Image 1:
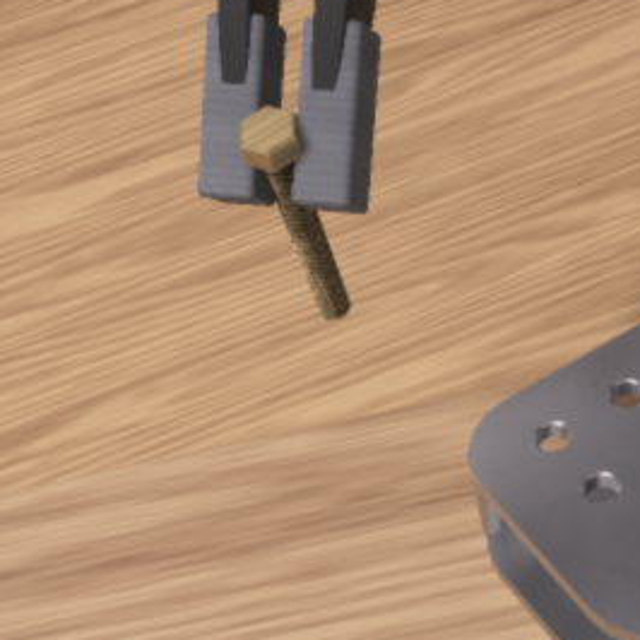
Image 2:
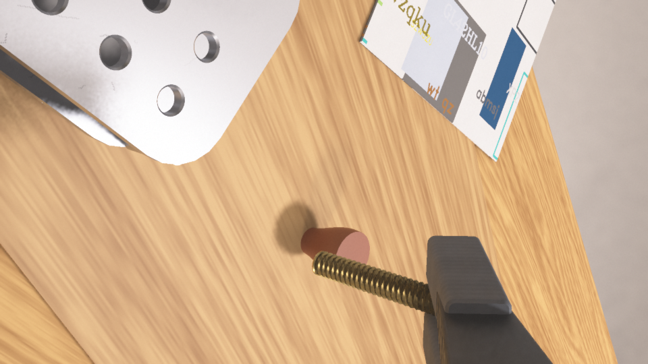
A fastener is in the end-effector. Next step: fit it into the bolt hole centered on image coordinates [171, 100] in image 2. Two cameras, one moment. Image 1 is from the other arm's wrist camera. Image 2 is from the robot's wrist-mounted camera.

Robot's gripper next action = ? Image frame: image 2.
Swing the fastener's tail end 2° toward the bottom of the picture and 6° nearer to the camera, pivoting on its tip. Shift the fastener 26 mm toward the top of the picture and 24 mm nearer to the camera. Then guide it straight in.
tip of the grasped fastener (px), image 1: (335, 308)
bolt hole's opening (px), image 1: (553, 436)
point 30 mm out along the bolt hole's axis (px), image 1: (538, 329)
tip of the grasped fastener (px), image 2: (319, 262)
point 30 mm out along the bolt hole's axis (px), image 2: (246, 116)
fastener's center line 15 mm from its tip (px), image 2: (372, 280)
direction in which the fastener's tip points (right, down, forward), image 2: [-0.78, -0.19, 0.59]
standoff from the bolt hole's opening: 41 mm
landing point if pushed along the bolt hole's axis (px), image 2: (213, 220)
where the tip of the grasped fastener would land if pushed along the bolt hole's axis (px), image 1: (377, 456)
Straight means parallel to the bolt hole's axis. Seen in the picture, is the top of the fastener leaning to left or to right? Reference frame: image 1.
left
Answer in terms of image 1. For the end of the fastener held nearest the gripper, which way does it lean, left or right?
left
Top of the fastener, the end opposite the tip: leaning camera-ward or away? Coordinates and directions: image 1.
Camera-ward
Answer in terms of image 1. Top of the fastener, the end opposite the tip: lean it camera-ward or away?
Away
